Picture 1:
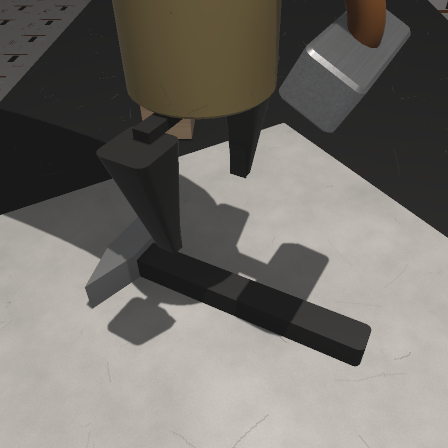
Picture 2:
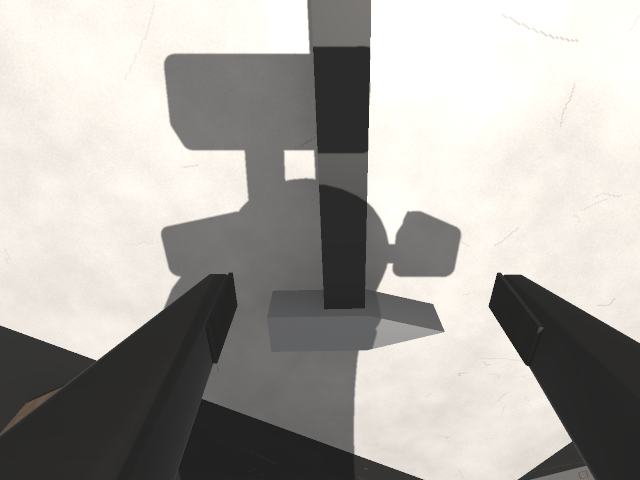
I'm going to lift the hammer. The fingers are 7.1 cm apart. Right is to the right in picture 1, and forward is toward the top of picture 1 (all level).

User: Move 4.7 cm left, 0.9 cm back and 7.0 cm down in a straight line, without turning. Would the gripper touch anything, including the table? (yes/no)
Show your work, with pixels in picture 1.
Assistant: Path of the gripper's tip: (208, 207) to (142, 297)
Height above the table: 8.2 cm to 1.2 cm
After 7.9 cm, a finger hits the hammer at (183, 260).
Answer: yes
